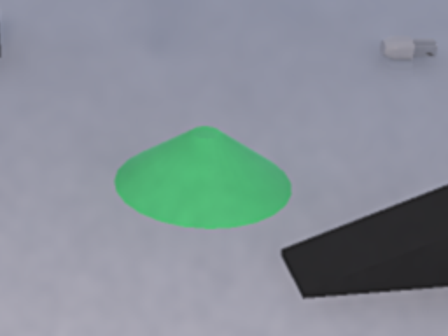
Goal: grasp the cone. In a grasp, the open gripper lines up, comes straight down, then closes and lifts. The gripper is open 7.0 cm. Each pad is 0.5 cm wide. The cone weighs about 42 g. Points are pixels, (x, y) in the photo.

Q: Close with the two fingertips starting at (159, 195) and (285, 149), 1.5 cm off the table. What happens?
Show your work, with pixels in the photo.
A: Way in: clear.
The fingers overlap it by 0.2 cm from their tips.
They meet a corner or a slope.
That's too steep for friction to hold.
Answer: It slips out as the fingers close.
